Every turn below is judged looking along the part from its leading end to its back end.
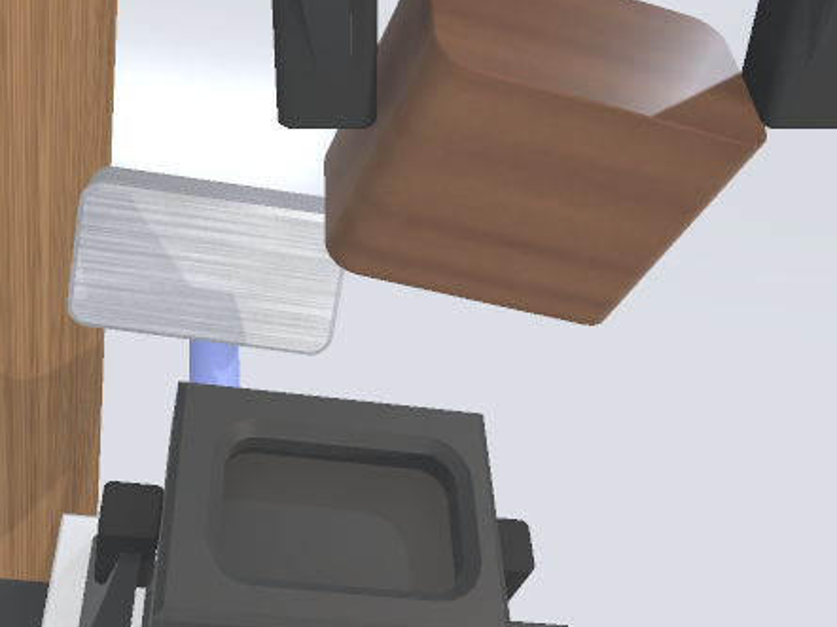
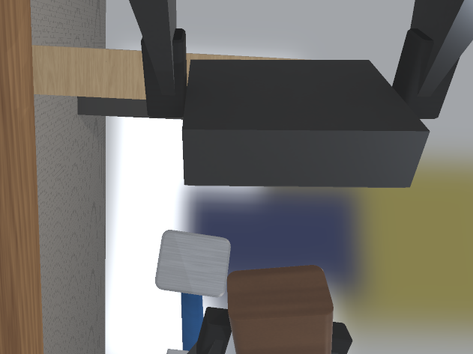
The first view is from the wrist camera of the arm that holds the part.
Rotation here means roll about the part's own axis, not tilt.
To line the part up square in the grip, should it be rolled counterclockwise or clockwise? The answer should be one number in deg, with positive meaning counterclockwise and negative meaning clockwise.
2.0
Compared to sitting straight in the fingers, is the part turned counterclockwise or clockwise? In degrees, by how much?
clockwise, 2.0°
